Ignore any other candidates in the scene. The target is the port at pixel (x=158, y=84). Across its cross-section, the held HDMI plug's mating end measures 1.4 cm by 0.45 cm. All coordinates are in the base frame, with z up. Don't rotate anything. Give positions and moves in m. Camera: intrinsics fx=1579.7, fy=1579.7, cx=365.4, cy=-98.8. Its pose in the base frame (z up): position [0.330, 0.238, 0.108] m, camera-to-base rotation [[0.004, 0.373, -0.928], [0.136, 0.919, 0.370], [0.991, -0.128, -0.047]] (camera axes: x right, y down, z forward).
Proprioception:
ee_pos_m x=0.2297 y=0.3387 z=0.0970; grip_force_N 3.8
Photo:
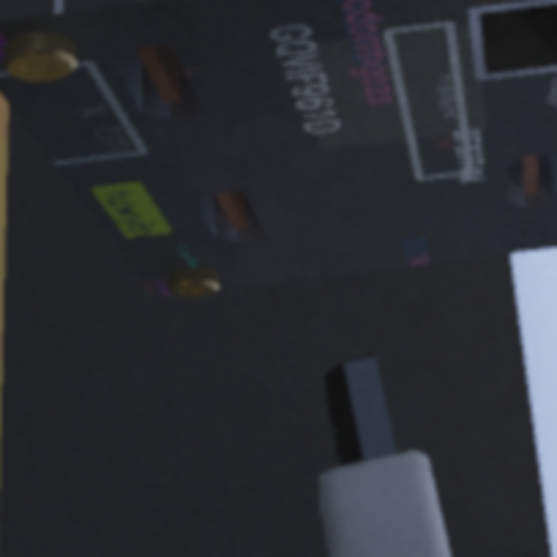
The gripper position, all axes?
x=0.2297 y=0.3387 z=0.0970

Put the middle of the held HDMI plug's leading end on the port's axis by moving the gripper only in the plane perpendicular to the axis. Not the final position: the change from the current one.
x=0.0131 y=-0.0171 z=-0.0119
